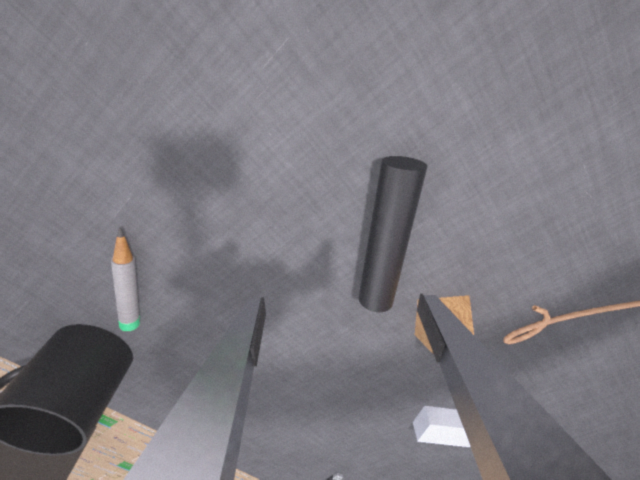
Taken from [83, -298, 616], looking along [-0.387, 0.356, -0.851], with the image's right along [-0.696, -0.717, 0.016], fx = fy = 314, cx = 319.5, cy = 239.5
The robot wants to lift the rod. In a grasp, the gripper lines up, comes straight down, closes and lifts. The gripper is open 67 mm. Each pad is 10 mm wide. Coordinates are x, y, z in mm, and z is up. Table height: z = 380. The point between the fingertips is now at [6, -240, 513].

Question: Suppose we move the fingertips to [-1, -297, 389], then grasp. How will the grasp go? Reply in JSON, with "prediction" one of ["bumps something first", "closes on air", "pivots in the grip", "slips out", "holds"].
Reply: {"prediction": "closes on air"}

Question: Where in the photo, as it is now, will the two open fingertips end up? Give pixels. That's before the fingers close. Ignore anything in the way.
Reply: [347, 146] and [441, 144]

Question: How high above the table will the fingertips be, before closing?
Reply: 9 mm

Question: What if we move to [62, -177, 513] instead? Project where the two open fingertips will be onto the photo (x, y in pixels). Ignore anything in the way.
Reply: [75, 313] and [227, 310]

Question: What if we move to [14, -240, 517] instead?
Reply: [250, 302] and [410, 299]

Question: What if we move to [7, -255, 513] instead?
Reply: [286, 284] and [446, 281]

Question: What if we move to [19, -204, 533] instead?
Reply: [178, 369] and [342, 365]
